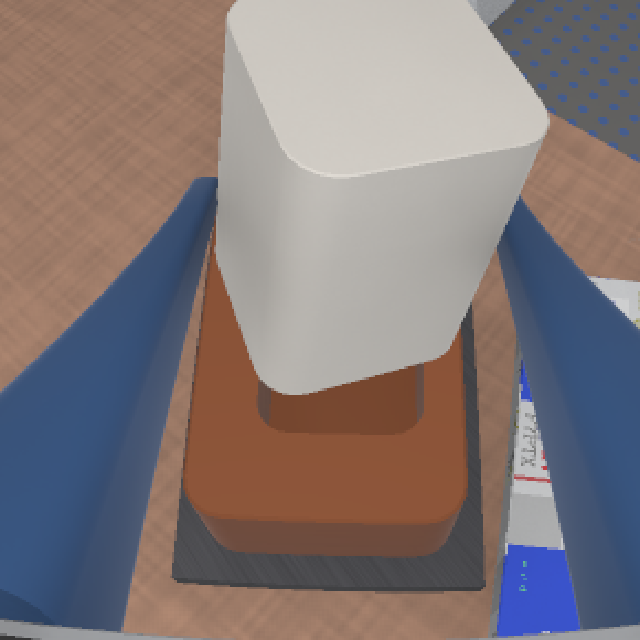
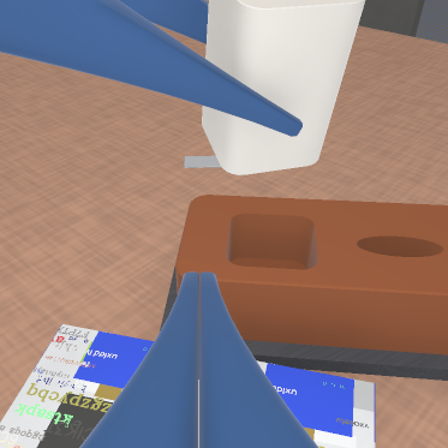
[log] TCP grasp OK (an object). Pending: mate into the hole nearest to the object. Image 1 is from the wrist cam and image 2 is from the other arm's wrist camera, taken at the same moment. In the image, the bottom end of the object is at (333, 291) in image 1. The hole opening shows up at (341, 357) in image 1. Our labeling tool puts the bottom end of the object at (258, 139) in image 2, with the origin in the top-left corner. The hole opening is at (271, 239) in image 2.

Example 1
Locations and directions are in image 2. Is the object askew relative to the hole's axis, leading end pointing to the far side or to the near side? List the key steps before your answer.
If it were straight, the object would be seen about 64° from end-on
It's seen about 56° from end-on
Its rear end leans 64 - 56 = 8° to the near side, so its leading end points to the far side
Final answer: far side
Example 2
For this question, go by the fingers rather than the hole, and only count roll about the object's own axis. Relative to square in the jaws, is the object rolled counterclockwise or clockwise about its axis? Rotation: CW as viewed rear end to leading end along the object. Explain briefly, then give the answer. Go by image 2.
Across its leading end, its midline runs from (210, 145) to (304, 133)
Square in the fingers, that would run from (209, 134) to (308, 144)
So it's rolled about 21° counterclockwise
Final answer: counterclockwise
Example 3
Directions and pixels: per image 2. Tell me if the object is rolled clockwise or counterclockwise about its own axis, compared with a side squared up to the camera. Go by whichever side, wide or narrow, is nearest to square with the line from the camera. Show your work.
Across its leading end, its midline runs from (210, 145) to (304, 133)
Square to the camera, that would run from (209, 132) to (308, 146)
So it's rolled about 25° counterclockwise
Final answer: counterclockwise
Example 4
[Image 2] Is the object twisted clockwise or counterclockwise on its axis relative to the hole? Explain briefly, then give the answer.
Across its leading end, its midline runs from (210, 145) to (304, 133)
Matched to the hole, that would run from (209, 134) to (308, 145)
So it's rolled about 22° counterclockwise
Final answer: counterclockwise
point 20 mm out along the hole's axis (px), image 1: (340, 325)
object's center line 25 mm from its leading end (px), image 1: (349, 221)
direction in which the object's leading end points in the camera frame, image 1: [-0.14, 0.65, 0.75]
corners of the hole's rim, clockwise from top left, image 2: (231, 212), (313, 216), (319, 270), (224, 265)
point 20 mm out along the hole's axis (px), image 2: (275, 208)
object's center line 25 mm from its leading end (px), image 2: (267, 89)
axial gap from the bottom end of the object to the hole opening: 56.9 mm
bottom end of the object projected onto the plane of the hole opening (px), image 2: (252, 237)
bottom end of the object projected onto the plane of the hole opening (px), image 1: (338, 391)
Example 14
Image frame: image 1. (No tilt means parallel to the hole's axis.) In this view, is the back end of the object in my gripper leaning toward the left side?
No
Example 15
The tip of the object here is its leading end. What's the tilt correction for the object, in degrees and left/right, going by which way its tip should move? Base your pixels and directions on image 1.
9° right
